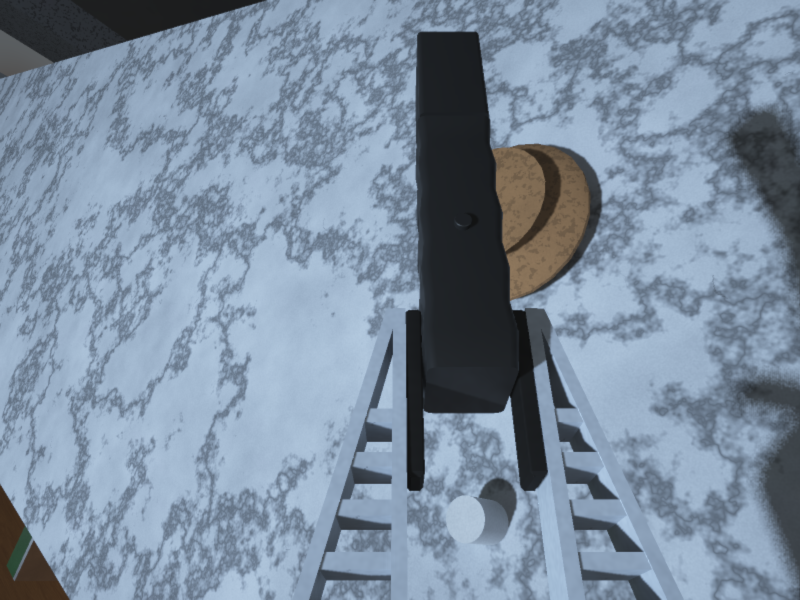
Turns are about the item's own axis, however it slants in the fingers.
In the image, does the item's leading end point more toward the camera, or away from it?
Away

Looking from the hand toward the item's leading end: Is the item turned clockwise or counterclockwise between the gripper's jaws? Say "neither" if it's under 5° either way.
neither
